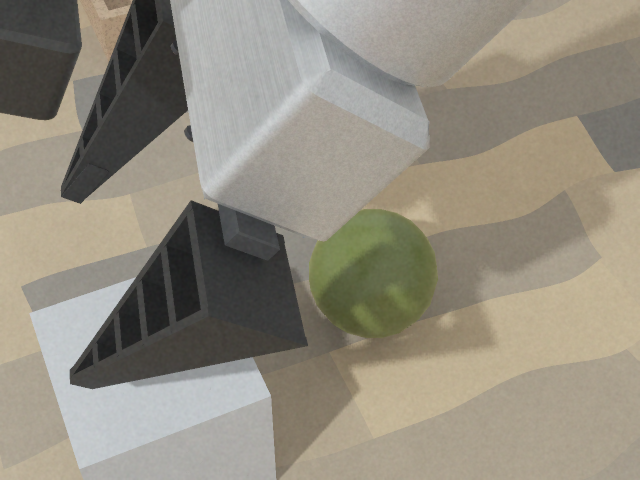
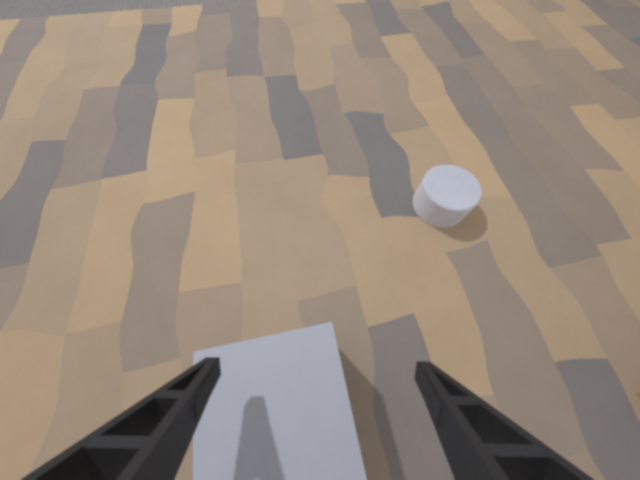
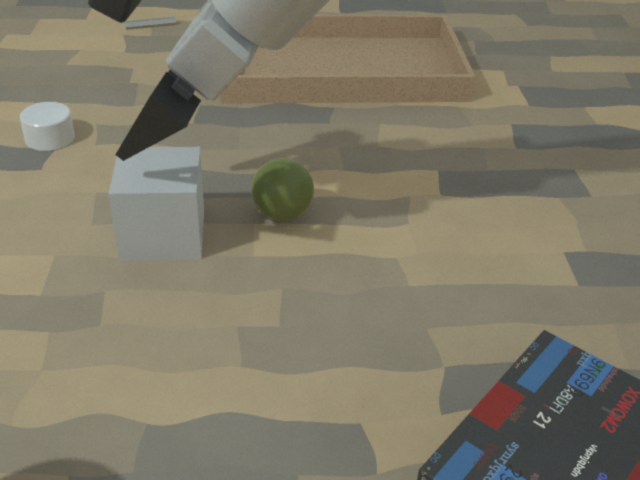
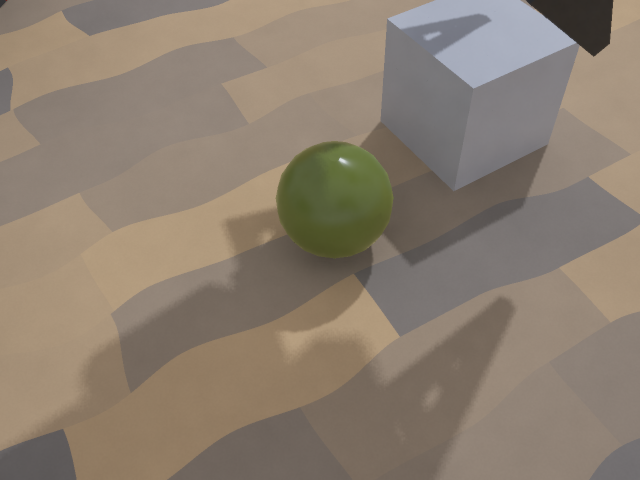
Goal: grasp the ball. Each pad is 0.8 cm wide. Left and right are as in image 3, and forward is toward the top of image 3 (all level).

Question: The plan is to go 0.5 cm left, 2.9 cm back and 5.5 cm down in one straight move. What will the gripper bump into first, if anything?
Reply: The cube
